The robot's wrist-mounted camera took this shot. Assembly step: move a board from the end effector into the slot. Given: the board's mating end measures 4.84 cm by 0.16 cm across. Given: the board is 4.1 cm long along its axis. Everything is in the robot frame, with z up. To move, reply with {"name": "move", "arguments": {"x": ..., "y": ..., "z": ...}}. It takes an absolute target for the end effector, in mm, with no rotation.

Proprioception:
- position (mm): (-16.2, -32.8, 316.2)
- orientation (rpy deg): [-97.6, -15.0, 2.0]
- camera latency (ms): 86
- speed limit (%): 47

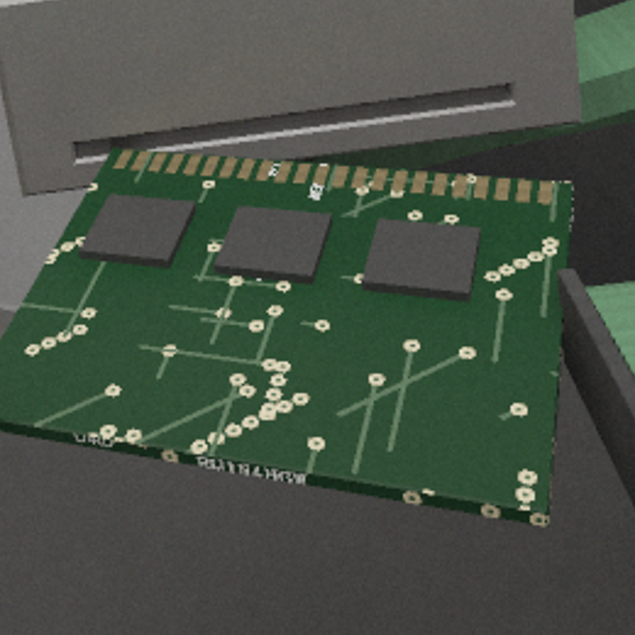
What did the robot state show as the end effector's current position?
(-16.2, -32.8, 316.2)
